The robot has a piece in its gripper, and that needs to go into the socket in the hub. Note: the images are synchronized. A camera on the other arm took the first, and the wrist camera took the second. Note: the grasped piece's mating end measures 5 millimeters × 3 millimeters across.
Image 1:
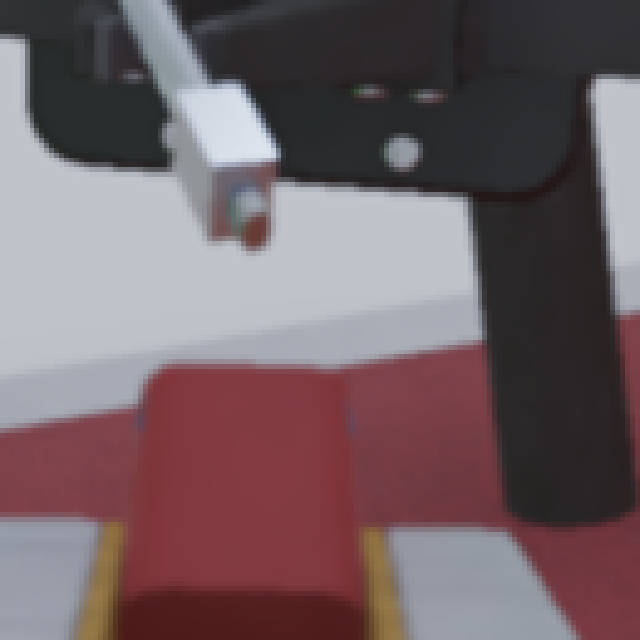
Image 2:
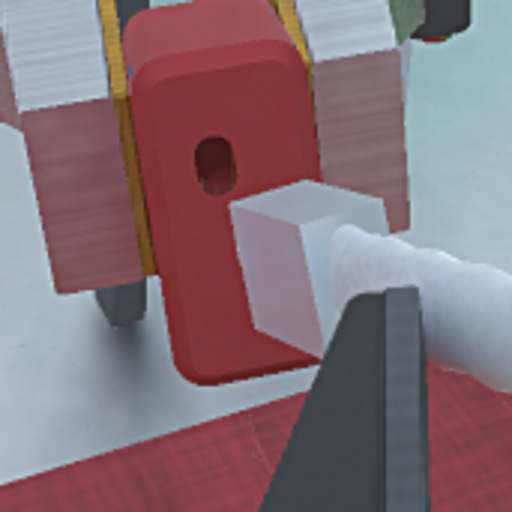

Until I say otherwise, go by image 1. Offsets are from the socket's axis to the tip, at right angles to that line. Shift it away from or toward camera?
Away

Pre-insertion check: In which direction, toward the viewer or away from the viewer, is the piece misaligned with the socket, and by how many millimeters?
Toward the viewer, 2.0 mm

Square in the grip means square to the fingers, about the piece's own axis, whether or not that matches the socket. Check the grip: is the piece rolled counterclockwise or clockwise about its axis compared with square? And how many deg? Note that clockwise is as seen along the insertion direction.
Counterclockwise, 8°

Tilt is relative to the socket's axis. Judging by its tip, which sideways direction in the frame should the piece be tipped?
Left

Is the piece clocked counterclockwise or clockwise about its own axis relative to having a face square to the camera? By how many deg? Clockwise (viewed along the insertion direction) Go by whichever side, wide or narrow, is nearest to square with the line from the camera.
Counterclockwise, 25°

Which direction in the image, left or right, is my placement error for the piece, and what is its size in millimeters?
Left, 0.7 mm

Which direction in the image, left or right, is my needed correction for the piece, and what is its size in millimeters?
Right, 0.7 mm

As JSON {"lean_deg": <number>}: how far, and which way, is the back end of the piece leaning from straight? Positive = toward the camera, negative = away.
{"lean_deg": 6}

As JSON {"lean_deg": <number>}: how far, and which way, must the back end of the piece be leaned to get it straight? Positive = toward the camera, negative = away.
{"lean_deg": -6}

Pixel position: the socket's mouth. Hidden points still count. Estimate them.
[264, 460]

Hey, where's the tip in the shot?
[257, 232]

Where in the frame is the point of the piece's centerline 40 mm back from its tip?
[145, 9]

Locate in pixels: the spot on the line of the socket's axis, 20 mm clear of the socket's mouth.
[264, 310]

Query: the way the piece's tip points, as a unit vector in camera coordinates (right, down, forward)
[0.28, 0.58, -0.77]

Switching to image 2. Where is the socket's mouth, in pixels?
[215, 165]

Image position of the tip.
[254, 244]

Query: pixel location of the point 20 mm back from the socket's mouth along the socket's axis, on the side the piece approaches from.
[236, 233]

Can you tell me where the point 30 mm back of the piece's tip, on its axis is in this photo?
[452, 313]

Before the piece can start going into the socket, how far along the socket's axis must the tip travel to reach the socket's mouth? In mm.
29.3 mm

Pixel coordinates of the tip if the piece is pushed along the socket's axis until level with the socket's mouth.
[220, 142]

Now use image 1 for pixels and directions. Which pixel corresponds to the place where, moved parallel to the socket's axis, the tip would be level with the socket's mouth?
[254, 439]

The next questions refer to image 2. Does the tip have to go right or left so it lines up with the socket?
Left

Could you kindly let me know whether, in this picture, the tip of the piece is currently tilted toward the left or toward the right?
The tip is tilted toward the left.

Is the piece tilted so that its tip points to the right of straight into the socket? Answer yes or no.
no
